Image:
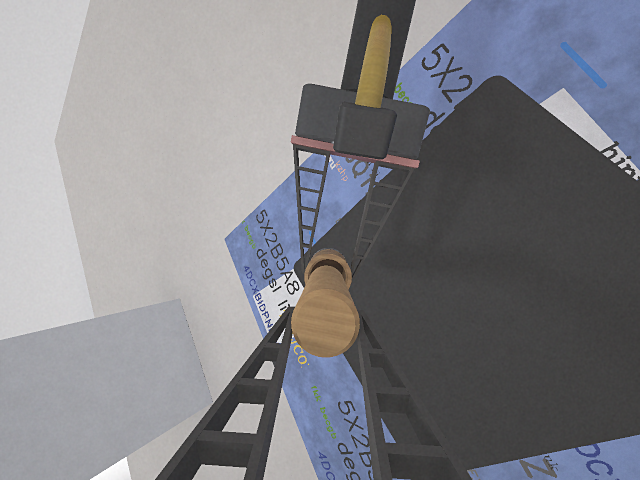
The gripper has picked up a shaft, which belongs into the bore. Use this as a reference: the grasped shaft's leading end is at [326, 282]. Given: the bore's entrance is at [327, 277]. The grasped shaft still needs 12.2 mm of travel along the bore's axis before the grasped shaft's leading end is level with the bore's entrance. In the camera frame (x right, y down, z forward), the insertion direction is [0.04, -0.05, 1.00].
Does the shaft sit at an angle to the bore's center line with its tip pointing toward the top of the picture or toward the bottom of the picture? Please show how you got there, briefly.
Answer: Tip at [326, 282]
50 mm back along its center line: [325, 297]
If it were straight, that would be at [325, 301]
The difference has a component of 4.0 px toward the top of the picture
At about 1.67 px/mm, that's 4.0 / 1.67 = 2.4 mm
Its back end leans asin(2.4 / 50) = 3° that way, so its tip points toward the bottom of the picture
Answer: Down

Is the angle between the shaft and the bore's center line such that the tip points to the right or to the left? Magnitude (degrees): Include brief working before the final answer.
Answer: Tip at [326, 282]
50 mm back along its center line: [325, 297]
If it were straight, that would be at [325, 301]
The difference has a component of 0.6 px to the right
At about 1.7 px/mm, that's 0.6 / 1.7 = 0.4 mm
Its back end leans asin(0.4 / 50) = 0° that way
Answer: 0 degrees
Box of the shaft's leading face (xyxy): [311, 267, 341, 297]
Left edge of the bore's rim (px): [309, 277]
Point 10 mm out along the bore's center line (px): [327, 279]
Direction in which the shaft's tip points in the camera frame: [0.03, 0.00, 1.00]
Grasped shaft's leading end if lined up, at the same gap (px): [327, 280]
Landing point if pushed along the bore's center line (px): [326, 279]
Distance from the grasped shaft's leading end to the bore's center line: 2.4 mm
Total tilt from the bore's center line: 3 degrees
